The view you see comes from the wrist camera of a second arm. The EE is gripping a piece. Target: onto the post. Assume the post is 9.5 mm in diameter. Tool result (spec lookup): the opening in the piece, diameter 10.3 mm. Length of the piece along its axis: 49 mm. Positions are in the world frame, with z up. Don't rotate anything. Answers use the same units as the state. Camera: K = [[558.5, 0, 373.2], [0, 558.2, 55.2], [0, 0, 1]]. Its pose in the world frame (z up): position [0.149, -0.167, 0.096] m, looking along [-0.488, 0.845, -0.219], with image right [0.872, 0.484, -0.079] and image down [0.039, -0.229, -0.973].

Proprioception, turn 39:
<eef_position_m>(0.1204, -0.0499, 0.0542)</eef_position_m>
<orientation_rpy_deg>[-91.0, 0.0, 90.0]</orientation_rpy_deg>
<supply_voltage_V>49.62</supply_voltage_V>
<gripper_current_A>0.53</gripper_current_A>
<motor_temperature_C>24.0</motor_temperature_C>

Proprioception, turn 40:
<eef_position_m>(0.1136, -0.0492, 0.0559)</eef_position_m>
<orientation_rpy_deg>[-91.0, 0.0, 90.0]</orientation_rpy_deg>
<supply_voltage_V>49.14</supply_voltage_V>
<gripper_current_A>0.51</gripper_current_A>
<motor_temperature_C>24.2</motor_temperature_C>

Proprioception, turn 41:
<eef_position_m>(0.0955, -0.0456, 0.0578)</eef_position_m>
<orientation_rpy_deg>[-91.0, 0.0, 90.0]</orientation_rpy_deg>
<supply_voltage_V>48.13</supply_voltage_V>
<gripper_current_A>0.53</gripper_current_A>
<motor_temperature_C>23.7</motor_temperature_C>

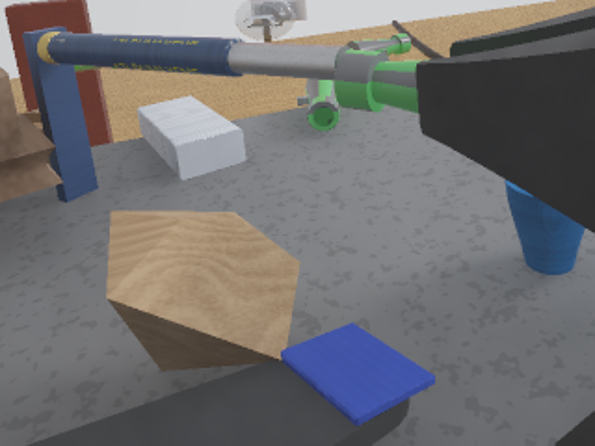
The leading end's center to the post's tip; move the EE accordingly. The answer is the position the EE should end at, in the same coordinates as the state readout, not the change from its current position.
(0.0928, -0.0422, 0.0609)
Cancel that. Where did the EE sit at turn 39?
(0.1204, -0.0499, 0.0542)
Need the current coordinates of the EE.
(0.0955, -0.0456, 0.0578)
